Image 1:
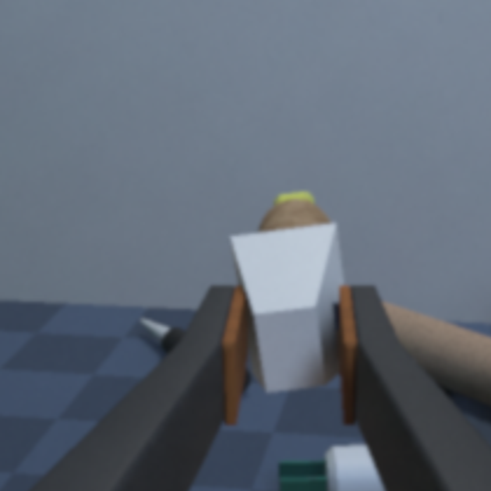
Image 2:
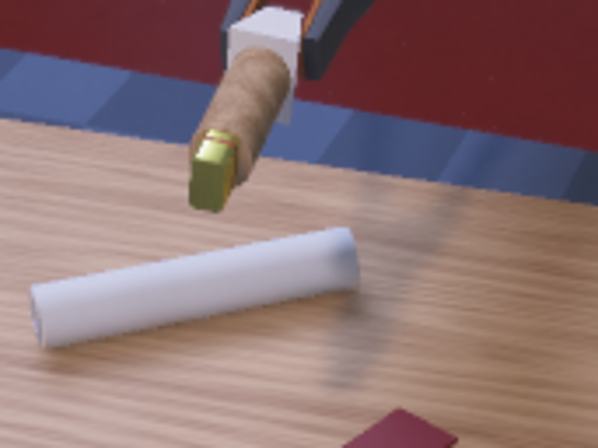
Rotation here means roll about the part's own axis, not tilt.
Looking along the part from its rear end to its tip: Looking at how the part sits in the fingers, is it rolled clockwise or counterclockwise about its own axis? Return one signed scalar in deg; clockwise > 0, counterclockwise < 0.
-7
